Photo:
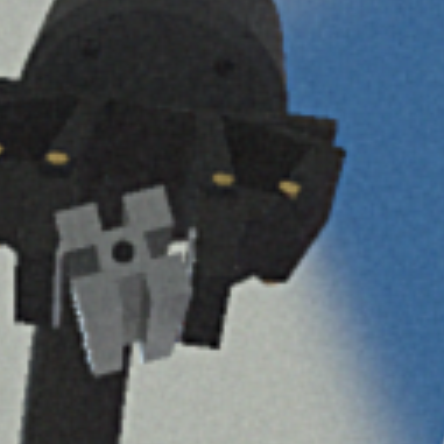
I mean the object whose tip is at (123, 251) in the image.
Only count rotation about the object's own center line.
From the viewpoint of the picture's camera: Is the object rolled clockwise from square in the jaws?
No
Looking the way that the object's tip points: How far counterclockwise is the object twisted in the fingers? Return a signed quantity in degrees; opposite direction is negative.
-22
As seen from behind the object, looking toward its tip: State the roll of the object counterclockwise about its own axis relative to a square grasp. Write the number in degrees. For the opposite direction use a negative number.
-22
